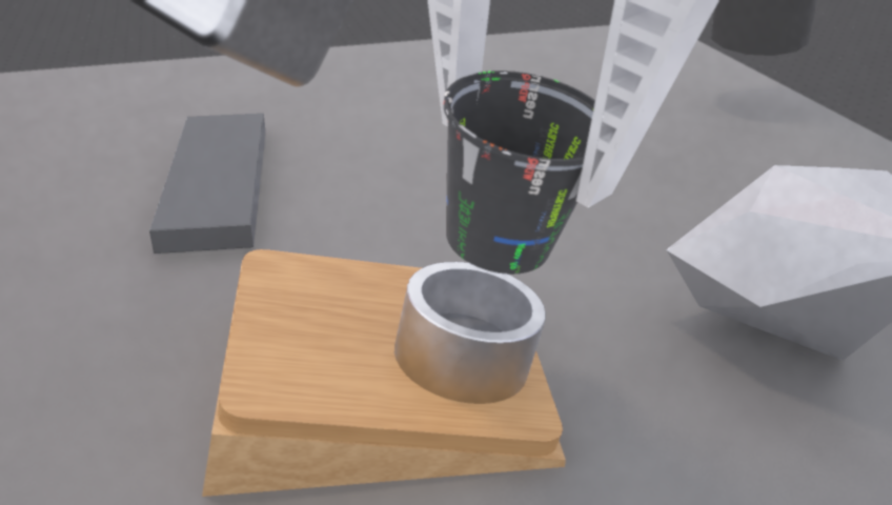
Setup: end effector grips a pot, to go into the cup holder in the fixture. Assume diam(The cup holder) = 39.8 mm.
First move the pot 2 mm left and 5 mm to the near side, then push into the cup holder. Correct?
Not yet. Swing the pot's rear end 9° to the far side, pivoting on its leading end. Then make that move, and slide it straight in.
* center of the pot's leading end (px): [498, 239]
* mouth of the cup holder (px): [477, 298]
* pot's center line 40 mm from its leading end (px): [523, 139]
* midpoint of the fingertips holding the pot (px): [523, 156]
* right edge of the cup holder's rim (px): [532, 313]
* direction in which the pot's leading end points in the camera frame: [-0.17, 0.78, 0.61]
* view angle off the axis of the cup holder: 59°
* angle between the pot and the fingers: 5°
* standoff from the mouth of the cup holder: 22 mm
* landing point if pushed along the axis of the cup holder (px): [483, 292]
